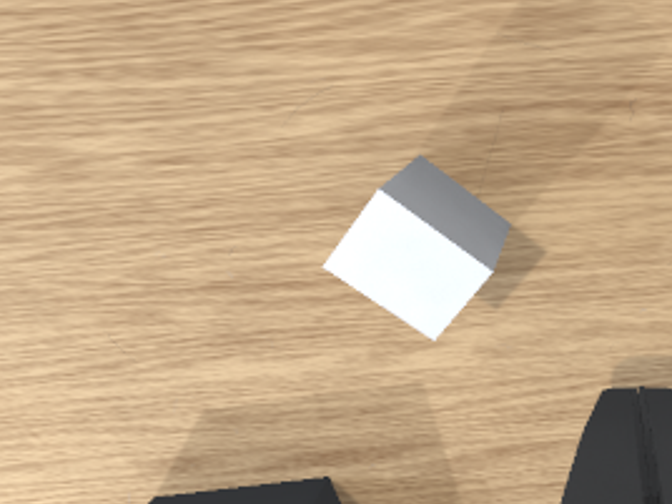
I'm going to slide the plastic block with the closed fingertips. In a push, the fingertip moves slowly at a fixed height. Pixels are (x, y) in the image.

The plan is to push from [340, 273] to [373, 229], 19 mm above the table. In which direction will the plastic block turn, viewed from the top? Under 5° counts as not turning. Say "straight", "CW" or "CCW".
CW

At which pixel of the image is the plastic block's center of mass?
[427, 243]

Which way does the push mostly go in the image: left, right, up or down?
up
